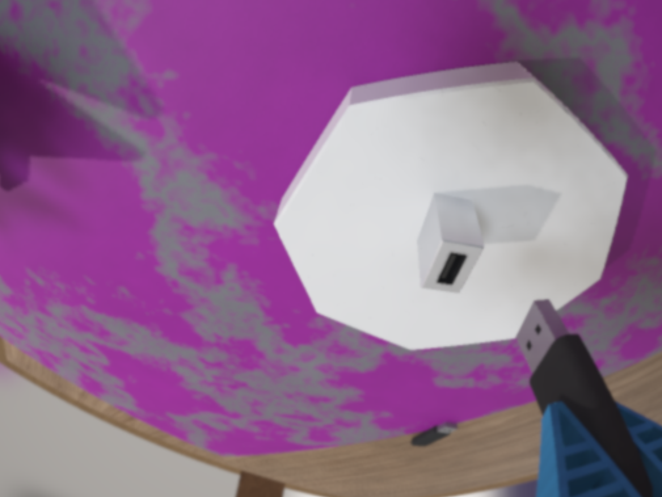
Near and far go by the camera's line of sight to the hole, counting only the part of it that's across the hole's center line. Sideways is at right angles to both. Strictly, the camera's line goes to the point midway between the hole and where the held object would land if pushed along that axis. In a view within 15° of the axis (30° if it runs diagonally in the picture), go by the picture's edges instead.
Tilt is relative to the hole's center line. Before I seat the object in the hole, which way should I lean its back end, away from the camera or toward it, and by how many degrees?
Away from the camera, by 2.9 degrees.

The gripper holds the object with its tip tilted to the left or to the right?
The tip is tilted to the left.

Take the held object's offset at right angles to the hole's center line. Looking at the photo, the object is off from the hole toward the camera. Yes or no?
Yes

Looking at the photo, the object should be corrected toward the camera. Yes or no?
No

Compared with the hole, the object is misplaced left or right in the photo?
Right

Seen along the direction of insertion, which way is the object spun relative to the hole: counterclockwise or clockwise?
It's spun counterclockwise.

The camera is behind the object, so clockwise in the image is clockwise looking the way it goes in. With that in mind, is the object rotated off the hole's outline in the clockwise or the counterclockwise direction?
It's rotated off in the counterclockwise direction.
